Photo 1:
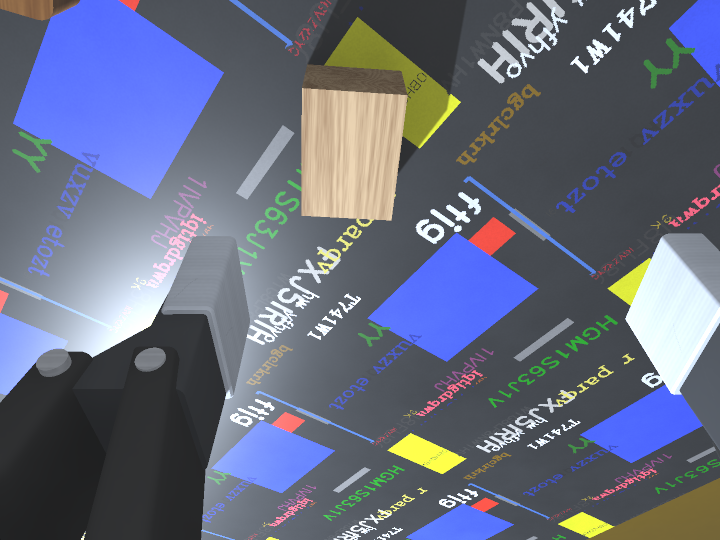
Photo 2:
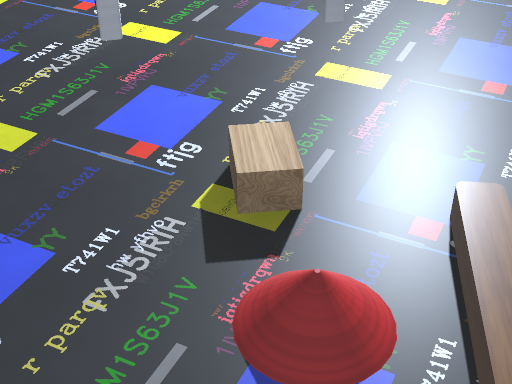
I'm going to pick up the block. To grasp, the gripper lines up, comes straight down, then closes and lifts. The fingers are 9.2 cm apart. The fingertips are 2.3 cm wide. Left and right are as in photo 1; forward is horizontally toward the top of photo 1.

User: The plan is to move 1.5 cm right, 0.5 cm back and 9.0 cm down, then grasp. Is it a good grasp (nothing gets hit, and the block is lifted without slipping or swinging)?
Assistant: No.
